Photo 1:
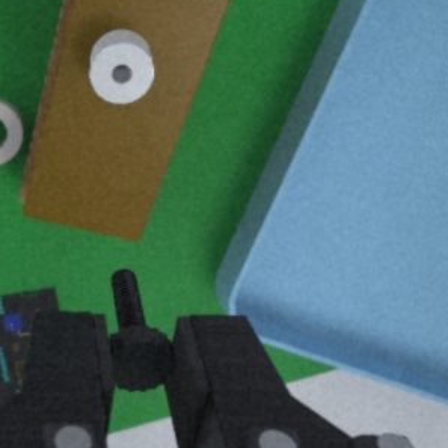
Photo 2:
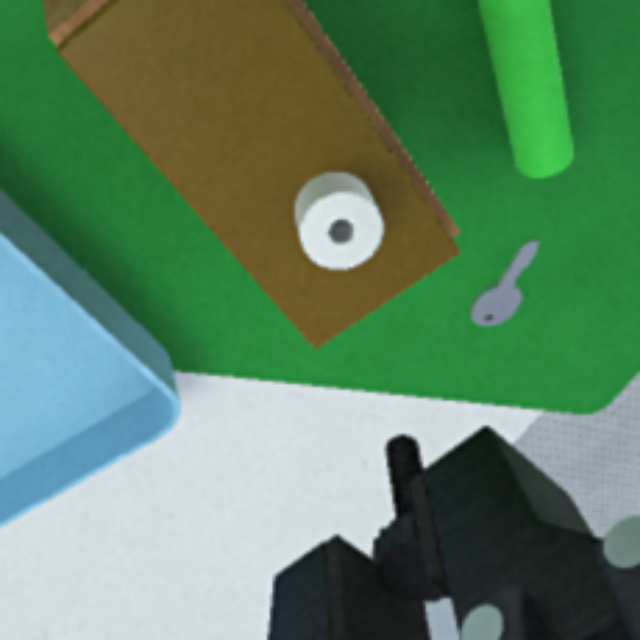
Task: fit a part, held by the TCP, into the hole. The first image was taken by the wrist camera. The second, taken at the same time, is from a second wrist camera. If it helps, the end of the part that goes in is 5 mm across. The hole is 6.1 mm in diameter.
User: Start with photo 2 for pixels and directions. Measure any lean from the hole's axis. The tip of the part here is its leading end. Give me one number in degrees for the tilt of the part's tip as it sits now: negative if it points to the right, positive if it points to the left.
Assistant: -5°

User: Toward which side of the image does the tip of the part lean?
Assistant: Right

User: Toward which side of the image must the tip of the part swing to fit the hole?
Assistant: Left

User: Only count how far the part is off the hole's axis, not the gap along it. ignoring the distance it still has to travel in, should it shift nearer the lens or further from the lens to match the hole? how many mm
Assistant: further from the lens, 7 mm

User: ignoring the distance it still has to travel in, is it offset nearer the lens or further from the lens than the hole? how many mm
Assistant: nearer the lens, 7 mm

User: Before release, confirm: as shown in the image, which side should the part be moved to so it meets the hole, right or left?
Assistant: Right
